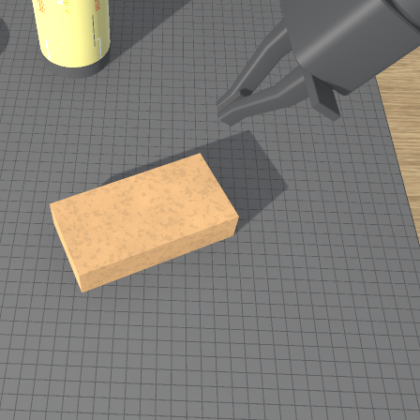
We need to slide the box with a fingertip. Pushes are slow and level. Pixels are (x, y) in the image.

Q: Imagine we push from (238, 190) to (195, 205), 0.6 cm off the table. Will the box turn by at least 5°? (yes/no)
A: no
